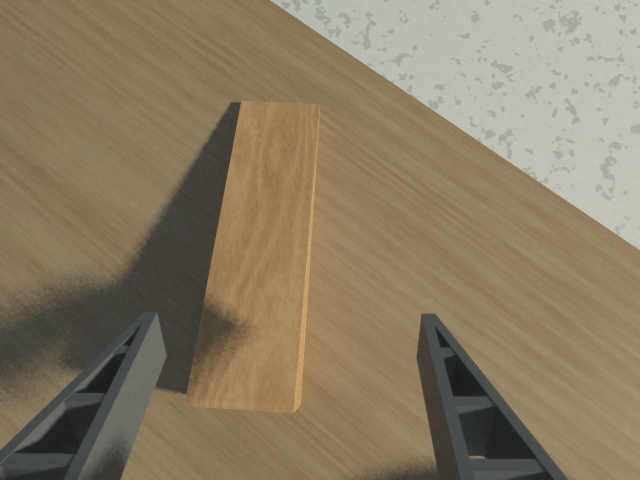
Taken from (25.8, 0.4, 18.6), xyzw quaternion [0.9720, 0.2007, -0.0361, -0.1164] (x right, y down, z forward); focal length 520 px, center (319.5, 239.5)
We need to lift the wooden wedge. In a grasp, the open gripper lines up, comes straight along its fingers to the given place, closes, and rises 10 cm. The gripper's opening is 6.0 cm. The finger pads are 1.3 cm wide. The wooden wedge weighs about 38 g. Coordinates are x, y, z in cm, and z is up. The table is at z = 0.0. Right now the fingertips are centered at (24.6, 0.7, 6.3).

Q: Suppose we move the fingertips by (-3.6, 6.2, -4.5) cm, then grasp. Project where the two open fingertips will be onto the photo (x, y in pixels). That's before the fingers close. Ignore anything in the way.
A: (193, 138) and (364, 137)

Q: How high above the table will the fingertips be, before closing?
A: 1.9 cm

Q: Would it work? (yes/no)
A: no
